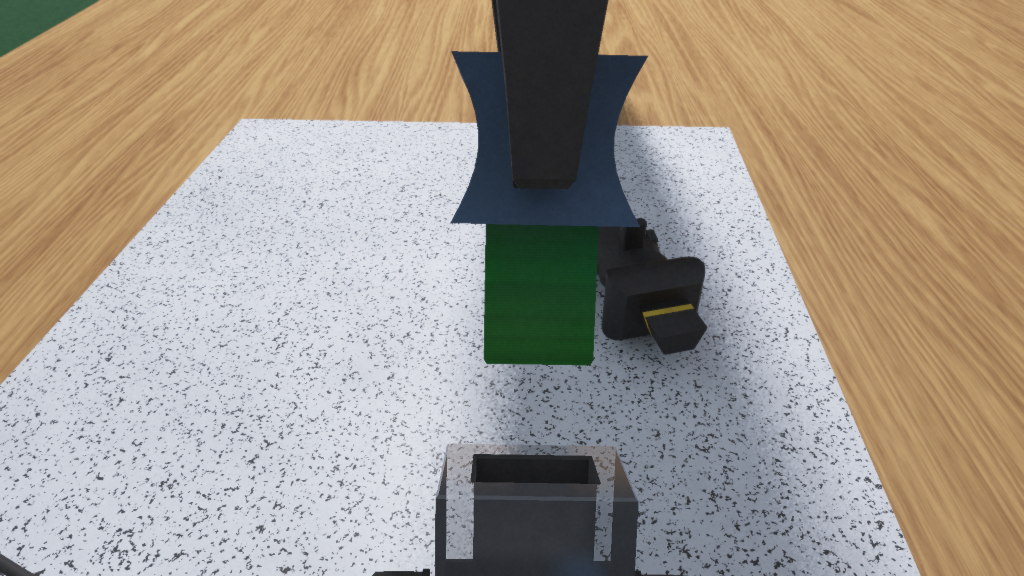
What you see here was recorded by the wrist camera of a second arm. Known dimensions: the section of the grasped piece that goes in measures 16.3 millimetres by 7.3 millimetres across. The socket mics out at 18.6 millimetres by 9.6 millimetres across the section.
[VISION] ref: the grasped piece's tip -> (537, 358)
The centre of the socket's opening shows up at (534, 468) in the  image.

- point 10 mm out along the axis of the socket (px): (535, 407)
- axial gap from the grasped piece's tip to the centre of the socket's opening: 17.8 mm
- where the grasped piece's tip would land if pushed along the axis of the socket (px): (534, 468)
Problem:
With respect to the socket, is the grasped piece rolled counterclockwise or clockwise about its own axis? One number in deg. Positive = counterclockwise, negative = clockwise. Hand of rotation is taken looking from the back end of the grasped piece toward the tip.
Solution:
0
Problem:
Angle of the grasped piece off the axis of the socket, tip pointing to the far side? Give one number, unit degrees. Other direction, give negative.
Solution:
0
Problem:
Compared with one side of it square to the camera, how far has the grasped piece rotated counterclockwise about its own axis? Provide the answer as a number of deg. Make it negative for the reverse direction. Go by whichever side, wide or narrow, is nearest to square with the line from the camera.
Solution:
3
